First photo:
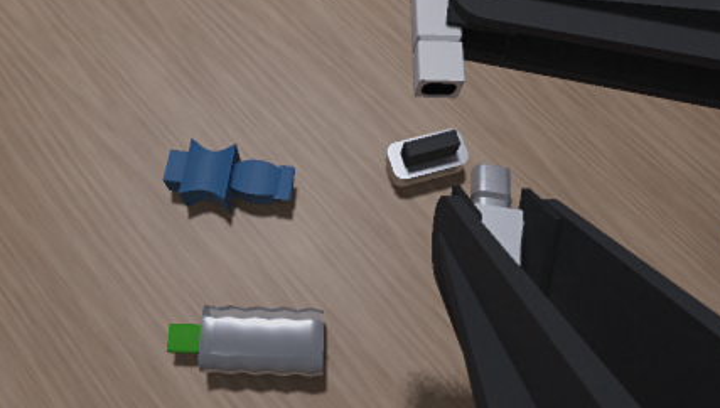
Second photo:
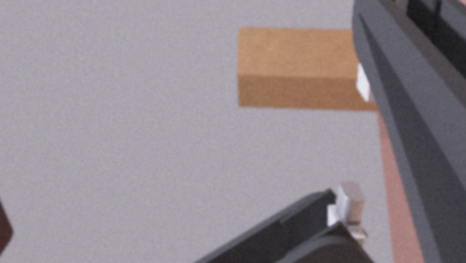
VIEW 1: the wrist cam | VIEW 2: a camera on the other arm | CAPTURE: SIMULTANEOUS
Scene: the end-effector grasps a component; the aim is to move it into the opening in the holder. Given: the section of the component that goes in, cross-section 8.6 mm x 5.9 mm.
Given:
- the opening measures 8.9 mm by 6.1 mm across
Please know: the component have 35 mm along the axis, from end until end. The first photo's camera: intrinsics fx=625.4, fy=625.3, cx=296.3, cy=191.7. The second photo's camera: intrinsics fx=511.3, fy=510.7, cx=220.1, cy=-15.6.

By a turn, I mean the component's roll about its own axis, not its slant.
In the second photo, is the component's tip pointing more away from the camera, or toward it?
Toward
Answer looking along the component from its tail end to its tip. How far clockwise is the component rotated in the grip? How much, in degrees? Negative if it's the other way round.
6
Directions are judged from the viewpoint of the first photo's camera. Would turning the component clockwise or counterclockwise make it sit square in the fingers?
Counterclockwise
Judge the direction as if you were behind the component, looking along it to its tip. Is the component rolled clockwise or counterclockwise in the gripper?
Clockwise
